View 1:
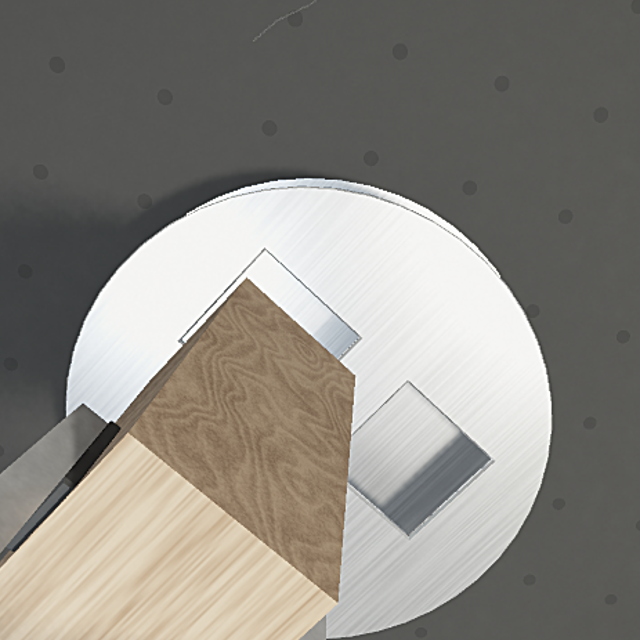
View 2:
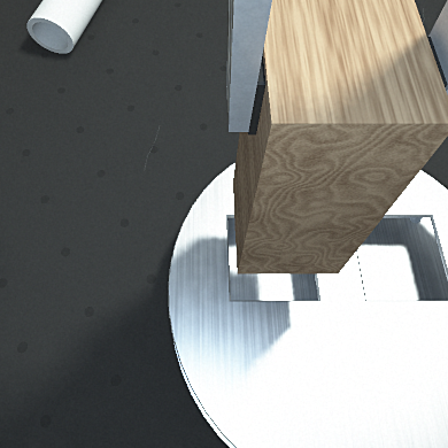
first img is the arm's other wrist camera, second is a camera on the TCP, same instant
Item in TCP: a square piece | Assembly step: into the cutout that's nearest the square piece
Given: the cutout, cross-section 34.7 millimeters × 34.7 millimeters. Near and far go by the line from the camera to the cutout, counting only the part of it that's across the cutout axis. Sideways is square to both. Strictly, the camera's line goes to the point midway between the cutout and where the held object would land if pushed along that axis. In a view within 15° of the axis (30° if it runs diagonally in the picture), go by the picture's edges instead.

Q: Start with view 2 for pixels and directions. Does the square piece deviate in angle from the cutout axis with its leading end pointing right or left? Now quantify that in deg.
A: 0°
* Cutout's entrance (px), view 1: [270, 339]
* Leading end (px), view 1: [253, 377]
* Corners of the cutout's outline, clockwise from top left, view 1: [264, 250], [359, 338], [275, 422], [180, 341]
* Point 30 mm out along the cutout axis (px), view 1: [255, 373]
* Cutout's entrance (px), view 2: [271, 255]
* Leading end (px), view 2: [282, 225]
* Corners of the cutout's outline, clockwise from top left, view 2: [227, 216], [307, 216], [319, 299], [230, 299]
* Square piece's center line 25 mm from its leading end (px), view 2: [293, 196]
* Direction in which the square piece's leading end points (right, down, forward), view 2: [0.00, 0.57, 0.82]
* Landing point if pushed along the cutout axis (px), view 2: [271, 255]
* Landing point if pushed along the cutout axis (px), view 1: [270, 339]
